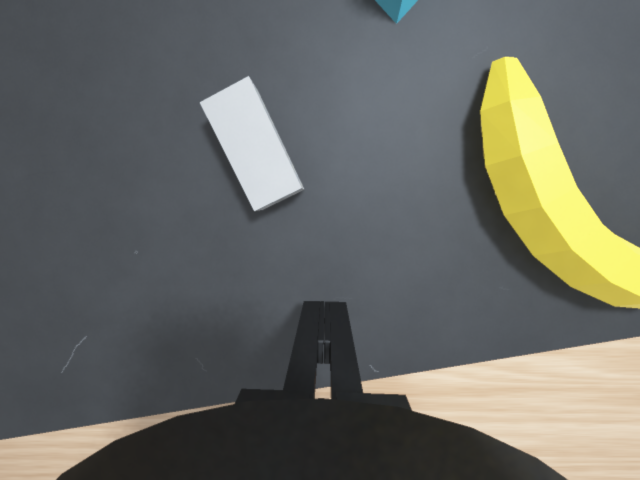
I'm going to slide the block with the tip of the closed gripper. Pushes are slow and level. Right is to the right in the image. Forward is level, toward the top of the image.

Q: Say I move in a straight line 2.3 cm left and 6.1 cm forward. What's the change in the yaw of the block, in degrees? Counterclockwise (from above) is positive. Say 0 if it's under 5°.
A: 0
